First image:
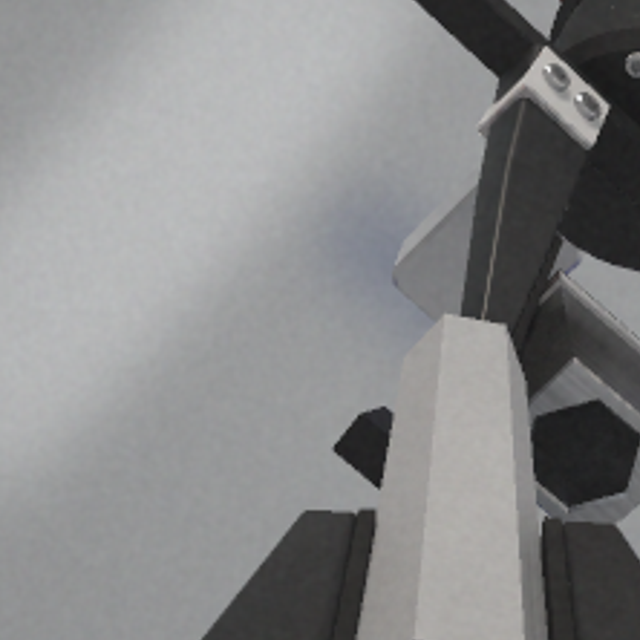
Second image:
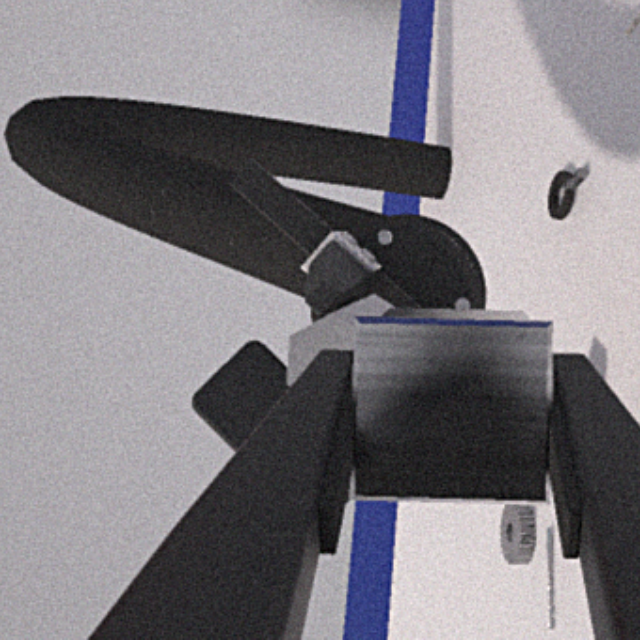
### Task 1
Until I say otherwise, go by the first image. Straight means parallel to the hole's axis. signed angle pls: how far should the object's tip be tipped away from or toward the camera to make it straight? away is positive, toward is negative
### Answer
-2°

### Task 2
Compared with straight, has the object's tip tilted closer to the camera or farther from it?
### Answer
Farther from the camera.

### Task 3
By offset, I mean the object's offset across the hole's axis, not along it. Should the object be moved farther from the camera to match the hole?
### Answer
Yes

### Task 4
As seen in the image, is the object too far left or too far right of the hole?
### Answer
Too far left

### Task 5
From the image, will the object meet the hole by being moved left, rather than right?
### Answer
No
